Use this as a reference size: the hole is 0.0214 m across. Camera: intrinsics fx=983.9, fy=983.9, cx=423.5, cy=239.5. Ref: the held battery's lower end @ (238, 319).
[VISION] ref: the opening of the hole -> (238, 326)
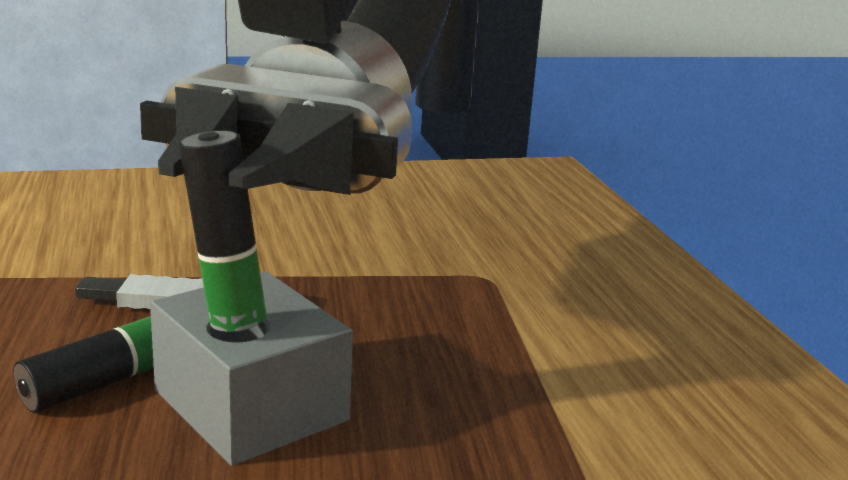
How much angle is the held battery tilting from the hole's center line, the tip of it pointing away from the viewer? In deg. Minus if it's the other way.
-3
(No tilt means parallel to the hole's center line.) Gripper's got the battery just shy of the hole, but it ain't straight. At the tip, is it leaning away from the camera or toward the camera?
Toward
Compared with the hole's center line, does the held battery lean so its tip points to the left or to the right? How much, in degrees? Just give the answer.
7° right
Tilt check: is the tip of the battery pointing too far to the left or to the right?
right
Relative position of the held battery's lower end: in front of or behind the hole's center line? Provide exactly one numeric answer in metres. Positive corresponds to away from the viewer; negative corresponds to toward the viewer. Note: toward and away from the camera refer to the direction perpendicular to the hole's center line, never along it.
-0.002
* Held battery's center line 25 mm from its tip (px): (228, 257)
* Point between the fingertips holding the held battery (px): (201, 175)
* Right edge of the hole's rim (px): (267, 326)
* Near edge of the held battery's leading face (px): (238, 331)
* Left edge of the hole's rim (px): (209, 327)
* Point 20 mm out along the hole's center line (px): (237, 279)
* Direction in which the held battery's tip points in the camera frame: [0.08, 0.93, 0.37]
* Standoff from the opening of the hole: 0.004 m
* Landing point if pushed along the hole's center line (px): (238, 329)
